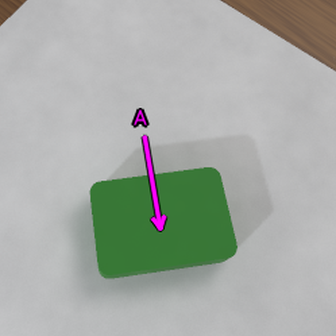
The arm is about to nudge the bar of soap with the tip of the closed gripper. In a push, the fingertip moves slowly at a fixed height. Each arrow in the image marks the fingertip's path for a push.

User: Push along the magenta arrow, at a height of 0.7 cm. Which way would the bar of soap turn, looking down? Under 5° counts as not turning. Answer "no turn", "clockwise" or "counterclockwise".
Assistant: no turn

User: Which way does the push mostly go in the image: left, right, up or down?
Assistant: down
